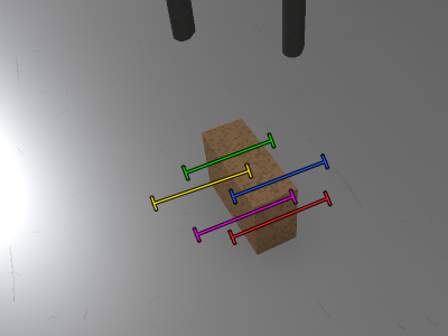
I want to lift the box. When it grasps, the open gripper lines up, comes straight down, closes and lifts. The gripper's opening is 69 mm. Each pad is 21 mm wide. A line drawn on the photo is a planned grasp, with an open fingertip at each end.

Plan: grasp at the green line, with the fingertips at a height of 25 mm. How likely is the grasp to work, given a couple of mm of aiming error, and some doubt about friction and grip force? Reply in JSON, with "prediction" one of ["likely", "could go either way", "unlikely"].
{"prediction": "likely"}
